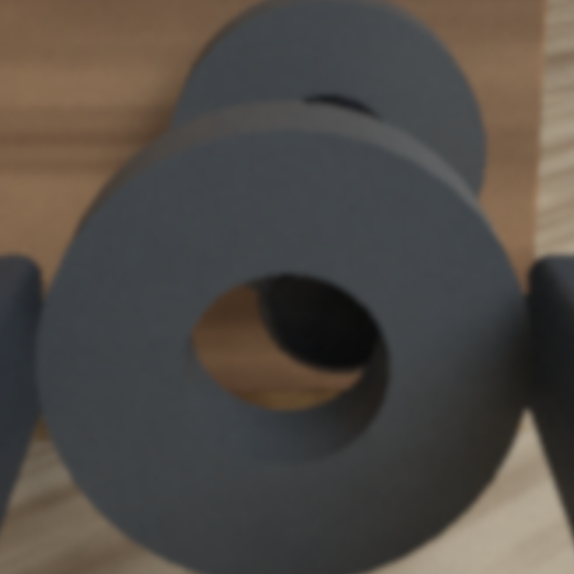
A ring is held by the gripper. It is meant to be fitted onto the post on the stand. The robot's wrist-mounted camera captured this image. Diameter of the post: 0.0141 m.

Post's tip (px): [343, 301]
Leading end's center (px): [285, 322]
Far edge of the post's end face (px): [346, 369]
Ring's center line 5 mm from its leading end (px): [286, 347]
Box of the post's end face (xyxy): [268, 231, 417, 369]
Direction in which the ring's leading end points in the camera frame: [-0.05, -0.30, 0.95]
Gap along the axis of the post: 4.2 mm
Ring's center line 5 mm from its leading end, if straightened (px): [285, 349]
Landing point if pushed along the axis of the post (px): [285, 302]
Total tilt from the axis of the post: 1.7°
